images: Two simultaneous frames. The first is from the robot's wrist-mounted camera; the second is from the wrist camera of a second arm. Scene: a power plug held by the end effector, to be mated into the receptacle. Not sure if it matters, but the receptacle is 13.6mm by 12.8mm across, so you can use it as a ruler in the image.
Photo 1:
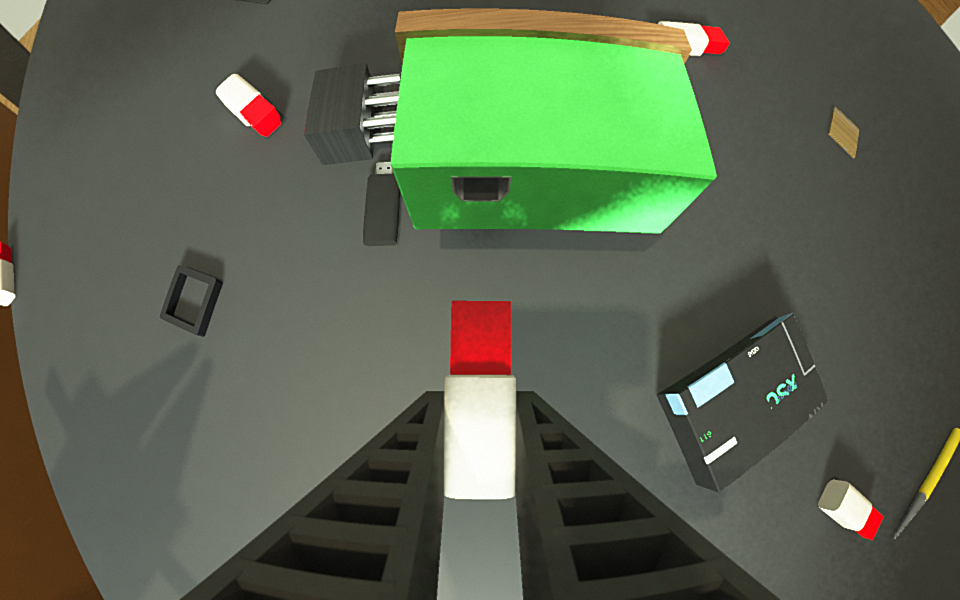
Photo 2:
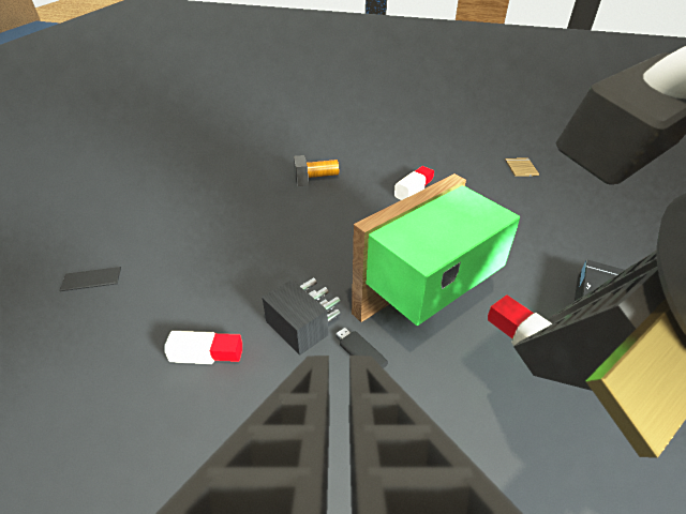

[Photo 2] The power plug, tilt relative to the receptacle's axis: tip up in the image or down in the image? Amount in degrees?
up, 0.6 degrees

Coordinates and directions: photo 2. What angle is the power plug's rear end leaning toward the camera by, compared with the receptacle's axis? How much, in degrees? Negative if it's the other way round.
0.0
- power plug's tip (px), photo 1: [481, 306]
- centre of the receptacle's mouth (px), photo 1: [481, 189]
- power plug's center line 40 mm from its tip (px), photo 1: [479, 478]
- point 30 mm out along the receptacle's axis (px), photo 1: [481, 303]
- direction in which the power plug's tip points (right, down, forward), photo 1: [0.01, -0.98, 0.22]
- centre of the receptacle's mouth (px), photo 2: [450, 276]
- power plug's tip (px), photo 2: [495, 308]
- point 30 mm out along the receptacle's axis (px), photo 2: [494, 307]
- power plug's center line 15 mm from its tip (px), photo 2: [520, 326]
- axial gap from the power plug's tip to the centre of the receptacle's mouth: 30.6 mm
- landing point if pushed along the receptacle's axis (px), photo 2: [450, 276]
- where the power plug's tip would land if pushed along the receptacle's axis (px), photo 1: [480, 189]
